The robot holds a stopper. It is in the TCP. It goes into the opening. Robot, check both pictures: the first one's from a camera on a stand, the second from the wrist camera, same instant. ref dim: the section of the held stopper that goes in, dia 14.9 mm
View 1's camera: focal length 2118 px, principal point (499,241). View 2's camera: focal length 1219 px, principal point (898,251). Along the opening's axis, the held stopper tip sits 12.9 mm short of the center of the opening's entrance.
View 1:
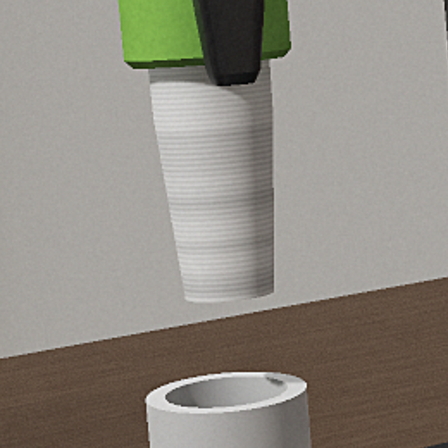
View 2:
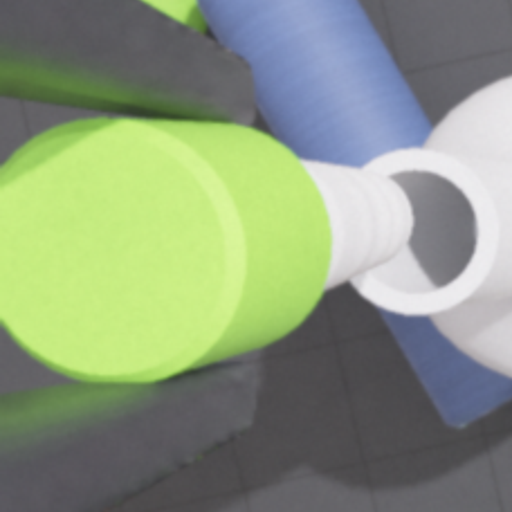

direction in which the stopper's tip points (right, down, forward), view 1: [0.07, 0.99, 0.13]
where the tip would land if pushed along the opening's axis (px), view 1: (238,393)
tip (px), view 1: (230,294)

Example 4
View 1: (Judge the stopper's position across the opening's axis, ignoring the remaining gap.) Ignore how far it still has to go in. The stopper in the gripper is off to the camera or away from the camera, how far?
To the camera, 1 mm.

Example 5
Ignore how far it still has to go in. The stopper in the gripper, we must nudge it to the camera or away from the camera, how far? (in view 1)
Away from the camera, 1 mm.
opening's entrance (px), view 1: (226,391)
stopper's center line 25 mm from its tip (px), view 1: (212,99)
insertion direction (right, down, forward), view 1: [0.06, 0.98, 0.18]
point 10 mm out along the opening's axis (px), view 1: (220,316)
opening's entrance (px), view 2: (416,231)
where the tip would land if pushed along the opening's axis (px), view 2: (406,219)
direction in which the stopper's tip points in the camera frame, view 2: [-0.01, -0.08, 1.00]

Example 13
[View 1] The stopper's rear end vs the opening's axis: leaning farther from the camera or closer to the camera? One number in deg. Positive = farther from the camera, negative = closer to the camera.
3

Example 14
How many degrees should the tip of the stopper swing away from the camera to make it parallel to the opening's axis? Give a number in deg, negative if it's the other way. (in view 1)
3
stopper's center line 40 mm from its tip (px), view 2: (154,247)
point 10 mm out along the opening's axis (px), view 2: (383,232)
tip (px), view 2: (362,219)

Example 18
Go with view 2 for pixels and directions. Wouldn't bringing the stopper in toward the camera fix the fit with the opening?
Yes

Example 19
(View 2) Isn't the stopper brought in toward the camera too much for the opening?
No

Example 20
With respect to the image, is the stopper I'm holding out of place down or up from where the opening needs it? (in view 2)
up

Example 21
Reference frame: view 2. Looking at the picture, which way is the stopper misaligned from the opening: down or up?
Up
